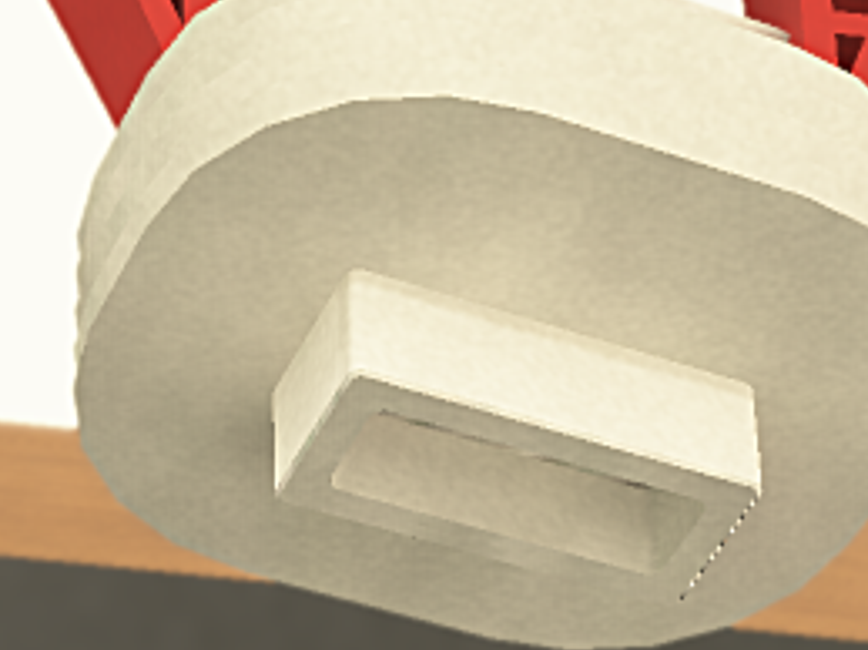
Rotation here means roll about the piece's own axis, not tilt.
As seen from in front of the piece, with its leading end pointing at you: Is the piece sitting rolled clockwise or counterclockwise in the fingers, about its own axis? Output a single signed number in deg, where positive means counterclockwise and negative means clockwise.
-15
